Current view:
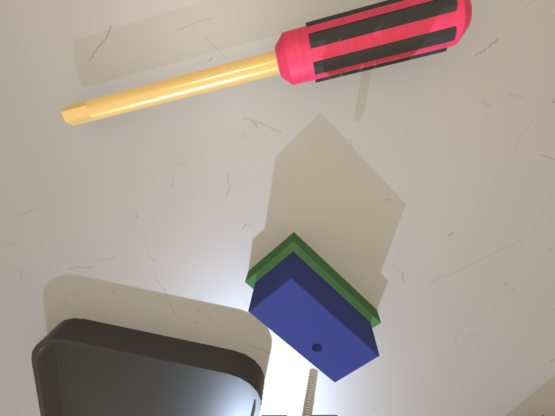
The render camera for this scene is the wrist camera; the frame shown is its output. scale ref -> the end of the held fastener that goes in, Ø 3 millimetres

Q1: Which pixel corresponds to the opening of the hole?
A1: (317, 347)

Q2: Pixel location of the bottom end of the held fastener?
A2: (314, 370)

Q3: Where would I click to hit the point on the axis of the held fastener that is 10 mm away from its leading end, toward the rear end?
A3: (309, 401)

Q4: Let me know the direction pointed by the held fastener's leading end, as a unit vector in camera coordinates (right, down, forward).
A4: [0.24, -0.47, 0.85]

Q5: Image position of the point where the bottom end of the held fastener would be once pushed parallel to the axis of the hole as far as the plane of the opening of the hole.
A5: (313, 341)

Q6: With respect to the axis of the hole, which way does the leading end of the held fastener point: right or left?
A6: Right

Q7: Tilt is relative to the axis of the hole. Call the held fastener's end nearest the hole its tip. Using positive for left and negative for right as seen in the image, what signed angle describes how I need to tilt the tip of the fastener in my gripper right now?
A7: 10°

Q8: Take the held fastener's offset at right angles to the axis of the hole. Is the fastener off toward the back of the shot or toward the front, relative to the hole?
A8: Toward the front

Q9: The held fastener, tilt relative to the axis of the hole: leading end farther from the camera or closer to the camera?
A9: Closer

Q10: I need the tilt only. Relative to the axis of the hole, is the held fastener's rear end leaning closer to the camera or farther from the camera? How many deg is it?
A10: 5° farther
